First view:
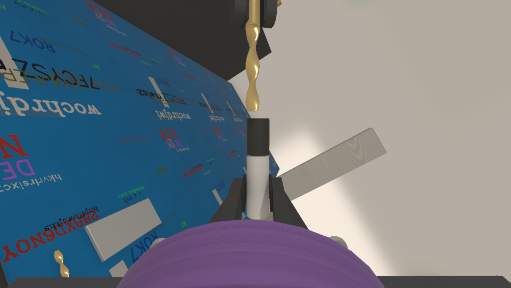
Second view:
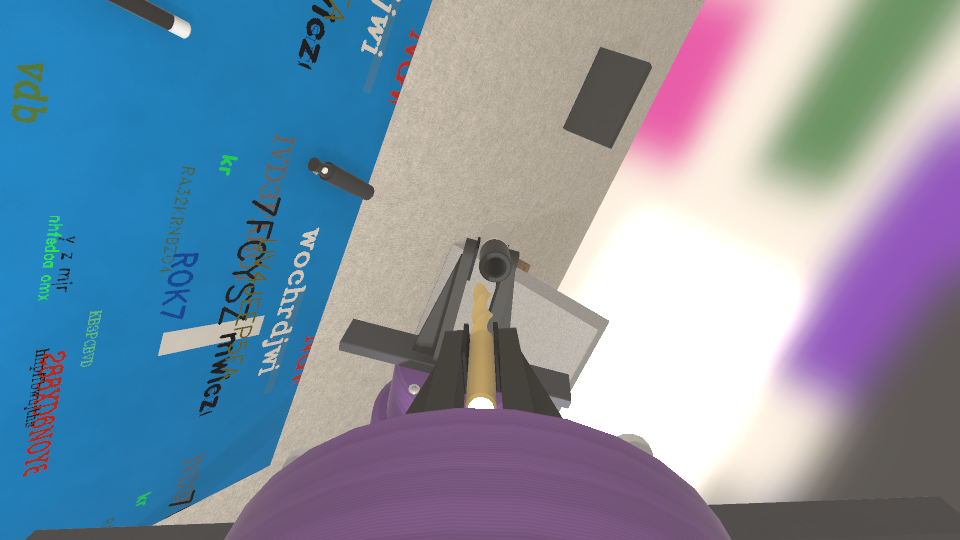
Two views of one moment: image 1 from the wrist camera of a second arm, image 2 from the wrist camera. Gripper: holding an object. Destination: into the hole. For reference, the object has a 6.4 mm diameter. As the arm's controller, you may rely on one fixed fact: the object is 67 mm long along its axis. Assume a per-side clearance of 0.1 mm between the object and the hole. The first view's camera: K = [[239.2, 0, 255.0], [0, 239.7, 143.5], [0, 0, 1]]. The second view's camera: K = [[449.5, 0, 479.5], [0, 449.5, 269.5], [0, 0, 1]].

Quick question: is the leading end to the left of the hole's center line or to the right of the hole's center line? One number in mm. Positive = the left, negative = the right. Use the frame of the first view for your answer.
+3
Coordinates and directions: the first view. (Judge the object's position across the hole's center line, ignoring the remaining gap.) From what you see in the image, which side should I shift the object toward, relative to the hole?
The right
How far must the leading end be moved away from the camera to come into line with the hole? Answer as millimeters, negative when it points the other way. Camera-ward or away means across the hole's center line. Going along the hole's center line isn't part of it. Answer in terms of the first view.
+8
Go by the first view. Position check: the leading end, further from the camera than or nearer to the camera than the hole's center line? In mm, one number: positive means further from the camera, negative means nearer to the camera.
-8
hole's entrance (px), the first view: (258, 118)
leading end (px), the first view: (252, 111)
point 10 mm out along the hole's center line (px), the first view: (258, 97)
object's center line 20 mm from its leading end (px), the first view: (252, 65)
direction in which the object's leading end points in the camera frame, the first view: [-0.01, 0.99, 0.10]
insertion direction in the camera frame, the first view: [0.00, 1.00, 0.09]
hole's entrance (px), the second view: (495, 267)
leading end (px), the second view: (482, 289)
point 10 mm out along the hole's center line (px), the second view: (495, 276)
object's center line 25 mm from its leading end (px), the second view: (482, 320)
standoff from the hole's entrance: 3 mm
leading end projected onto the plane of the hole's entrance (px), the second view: (482, 286)
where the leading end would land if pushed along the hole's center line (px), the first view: (252, 118)
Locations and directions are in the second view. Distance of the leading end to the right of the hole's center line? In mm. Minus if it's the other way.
-5
